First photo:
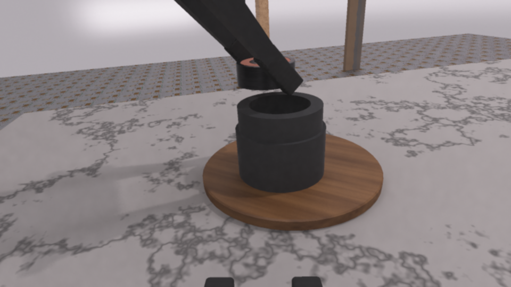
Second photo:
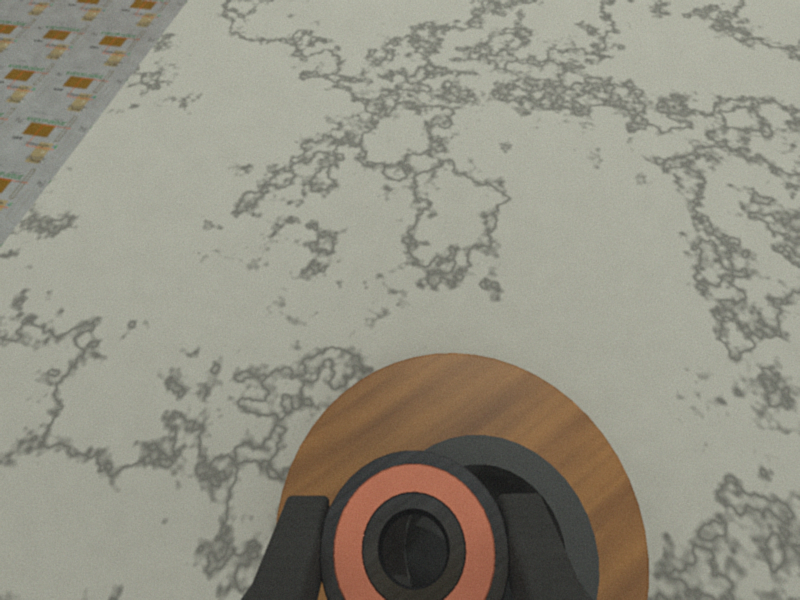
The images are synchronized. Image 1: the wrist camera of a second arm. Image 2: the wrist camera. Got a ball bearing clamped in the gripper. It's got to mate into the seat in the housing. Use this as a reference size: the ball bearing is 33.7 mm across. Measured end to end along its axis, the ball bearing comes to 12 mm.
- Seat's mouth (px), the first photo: (279, 103)
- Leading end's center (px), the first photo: (266, 82)
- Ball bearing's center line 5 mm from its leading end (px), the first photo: (265, 73)
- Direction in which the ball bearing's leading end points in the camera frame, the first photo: [0.06, 0.89, 0.44]
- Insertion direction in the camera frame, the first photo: [0.06, 0.89, 0.44]
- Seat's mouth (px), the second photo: (484, 547)
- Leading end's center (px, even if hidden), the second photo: (414, 549)
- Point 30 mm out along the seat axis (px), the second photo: (505, 541)
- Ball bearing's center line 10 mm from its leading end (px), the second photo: (413, 548)
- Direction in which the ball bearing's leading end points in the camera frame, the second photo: [0.04, 0.48, 0.87]
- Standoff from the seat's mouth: 9.0 mm
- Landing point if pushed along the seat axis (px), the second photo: (415, 550)
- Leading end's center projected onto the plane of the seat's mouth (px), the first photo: (266, 97)

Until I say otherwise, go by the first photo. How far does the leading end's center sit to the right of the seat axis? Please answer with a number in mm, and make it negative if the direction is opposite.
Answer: -7.3

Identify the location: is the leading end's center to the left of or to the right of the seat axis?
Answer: Left

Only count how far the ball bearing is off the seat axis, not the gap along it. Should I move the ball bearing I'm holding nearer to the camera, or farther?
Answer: I should move it nearer.

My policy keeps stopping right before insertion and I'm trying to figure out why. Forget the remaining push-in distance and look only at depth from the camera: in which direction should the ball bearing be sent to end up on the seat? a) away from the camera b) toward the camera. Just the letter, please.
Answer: b
